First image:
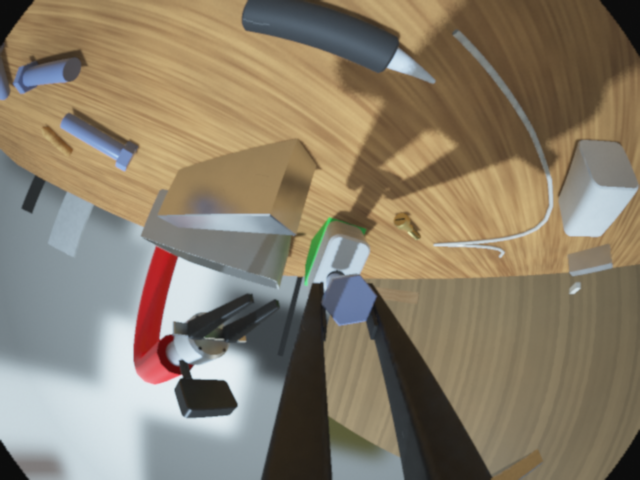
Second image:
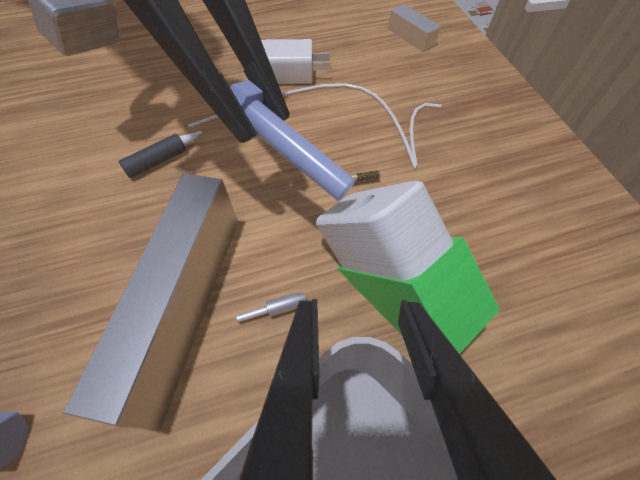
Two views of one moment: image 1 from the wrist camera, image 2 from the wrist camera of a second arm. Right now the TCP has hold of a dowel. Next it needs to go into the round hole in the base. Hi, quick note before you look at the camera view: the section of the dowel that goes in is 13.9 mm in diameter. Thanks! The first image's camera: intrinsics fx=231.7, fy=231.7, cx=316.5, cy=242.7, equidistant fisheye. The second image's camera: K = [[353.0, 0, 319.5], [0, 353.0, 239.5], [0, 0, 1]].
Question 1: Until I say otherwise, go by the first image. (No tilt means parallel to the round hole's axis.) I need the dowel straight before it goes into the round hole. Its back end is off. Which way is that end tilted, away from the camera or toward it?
Toward the camera.

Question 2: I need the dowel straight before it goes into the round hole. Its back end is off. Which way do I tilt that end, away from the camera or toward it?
Away from the camera.

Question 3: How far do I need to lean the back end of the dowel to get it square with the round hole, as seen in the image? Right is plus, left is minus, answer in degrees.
-4°

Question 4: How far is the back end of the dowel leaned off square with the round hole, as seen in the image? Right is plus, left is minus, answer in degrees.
4°

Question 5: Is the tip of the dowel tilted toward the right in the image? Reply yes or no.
no

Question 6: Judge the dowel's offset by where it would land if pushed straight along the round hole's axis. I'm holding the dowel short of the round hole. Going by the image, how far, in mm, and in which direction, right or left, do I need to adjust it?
1 mm, right

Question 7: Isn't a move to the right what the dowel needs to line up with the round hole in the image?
Yes

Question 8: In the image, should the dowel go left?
No

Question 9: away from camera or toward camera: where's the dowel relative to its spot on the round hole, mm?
toward camera, 3 mm

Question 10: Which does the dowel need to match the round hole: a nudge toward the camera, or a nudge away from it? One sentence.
It needs a nudge away from the camera.
